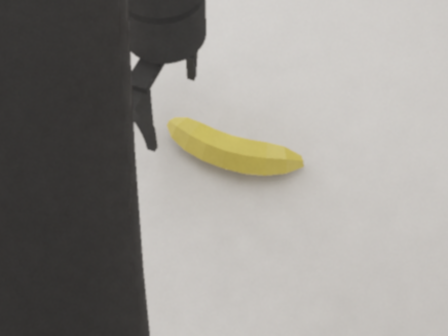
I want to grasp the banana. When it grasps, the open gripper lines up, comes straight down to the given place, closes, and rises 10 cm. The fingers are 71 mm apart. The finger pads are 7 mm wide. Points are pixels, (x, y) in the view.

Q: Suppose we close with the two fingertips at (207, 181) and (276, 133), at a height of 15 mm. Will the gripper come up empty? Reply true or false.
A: true
